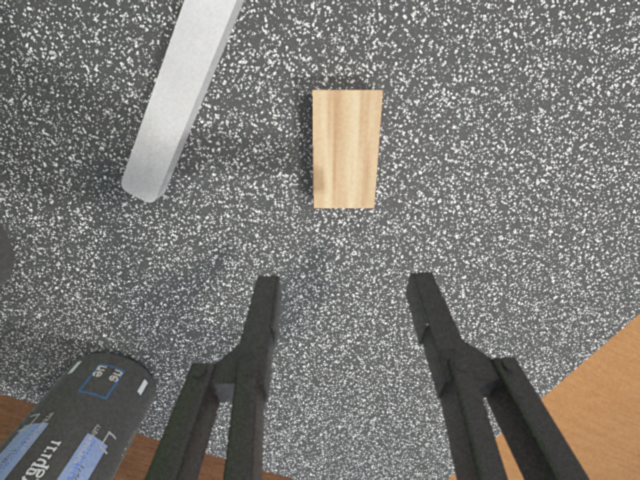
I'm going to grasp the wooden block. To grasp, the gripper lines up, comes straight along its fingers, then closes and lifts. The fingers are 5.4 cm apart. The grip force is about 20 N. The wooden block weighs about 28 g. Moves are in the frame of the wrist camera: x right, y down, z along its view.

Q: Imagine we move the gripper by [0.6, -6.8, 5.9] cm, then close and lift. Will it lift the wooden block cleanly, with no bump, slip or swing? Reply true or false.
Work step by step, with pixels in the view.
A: Open fingertips: [302, 160] and [391, 158]
Their height above the table: 0.9 cm
Way in: clear.
The fingers overlap it by 1.3 cm from their tips.
Width at the pads: 3.6 cm
Once gripped, the pads press on it head-on.
Weight: about 28 g
Center of mass: [344, 150]
The pads can hold that.
Answer: true
